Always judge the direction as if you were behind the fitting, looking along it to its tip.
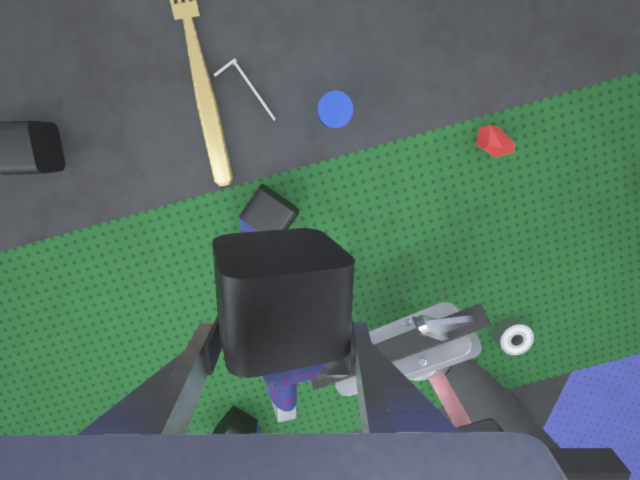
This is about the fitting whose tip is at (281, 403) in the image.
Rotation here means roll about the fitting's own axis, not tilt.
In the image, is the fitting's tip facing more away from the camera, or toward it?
Away

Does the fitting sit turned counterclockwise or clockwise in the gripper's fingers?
Counterclockwise
